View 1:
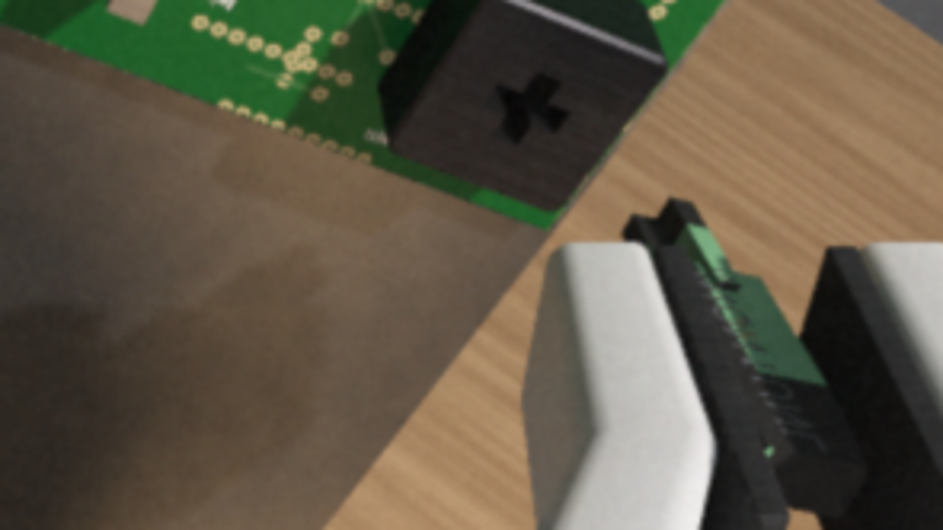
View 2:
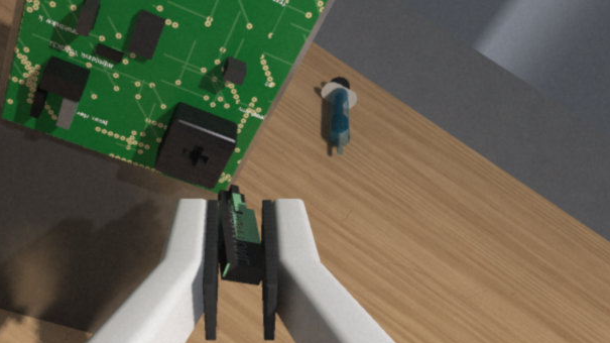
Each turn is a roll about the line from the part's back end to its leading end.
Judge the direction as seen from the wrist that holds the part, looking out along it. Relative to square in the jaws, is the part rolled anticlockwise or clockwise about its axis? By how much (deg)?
Clockwise, 18.0 deg
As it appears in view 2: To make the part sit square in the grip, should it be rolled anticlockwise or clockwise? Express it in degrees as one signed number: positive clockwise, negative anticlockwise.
-18.0
